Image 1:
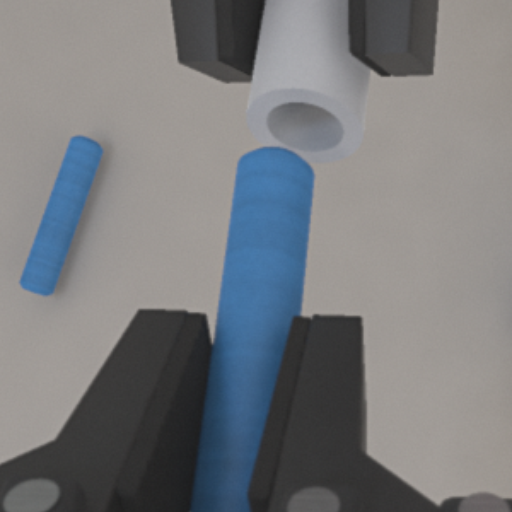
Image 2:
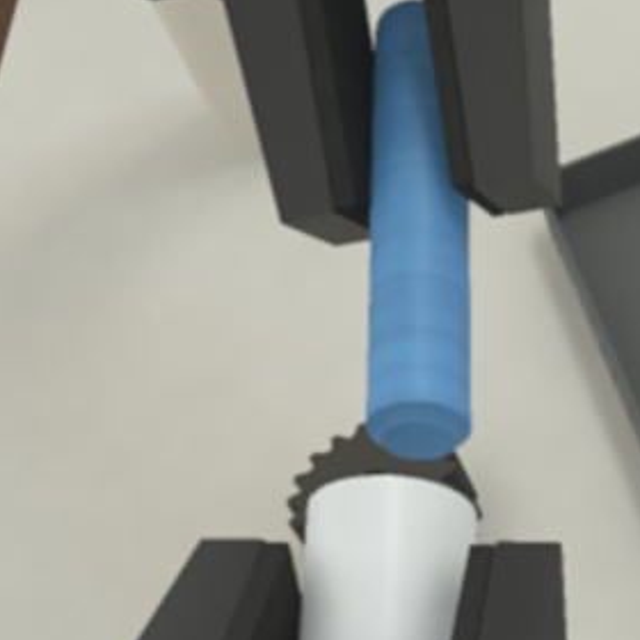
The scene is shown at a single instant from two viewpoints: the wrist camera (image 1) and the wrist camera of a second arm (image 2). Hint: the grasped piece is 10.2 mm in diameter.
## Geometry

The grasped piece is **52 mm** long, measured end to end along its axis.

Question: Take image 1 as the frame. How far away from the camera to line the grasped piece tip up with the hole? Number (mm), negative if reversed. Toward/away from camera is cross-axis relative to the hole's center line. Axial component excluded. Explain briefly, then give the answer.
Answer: Image 1: tip at [277, 163], hole at [305, 127]
Image 2: tip at [418, 441], hole at [393, 513]
Let g be the gap along the axis, d the offset away from image 1's camera, and s the offset to the right in image 1
s ≈ -3.0 mm
In image 1 it looks 5.2 mm out along the axis: 0.8 g + 0.6 d + 0.01 s = 5.2
In image 2 it looks 7.1 mm out along the axis: 0.91 g - 0.34 d - 0.25 s = 7.1
Solving: g = 6.8 mm, d = -0.4 mm
=> 0.4
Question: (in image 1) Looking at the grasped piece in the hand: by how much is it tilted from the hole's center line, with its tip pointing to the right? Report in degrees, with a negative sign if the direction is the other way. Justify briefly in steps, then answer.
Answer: Tip at [277, 163]
30 mm back along its center line: [253, 370]
If it were straight, that would be at [246, 369]
The difference has a component of 7.2 px to the right
At about 8.44 px/mm, that's 7.2 / 8.44 = 0.9 mm
Its rear end leans asin(0.9 / 30) = 2° that way, so its tip points to the left
=> -2
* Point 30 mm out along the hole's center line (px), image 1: [277, 324]
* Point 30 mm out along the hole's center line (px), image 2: [404, 252]
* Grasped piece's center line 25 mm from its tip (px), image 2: [420, 228]
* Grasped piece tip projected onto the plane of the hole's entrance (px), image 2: [416, 505]
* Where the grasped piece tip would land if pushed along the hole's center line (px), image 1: [283, 121]
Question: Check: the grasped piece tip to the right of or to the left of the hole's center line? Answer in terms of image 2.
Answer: Right
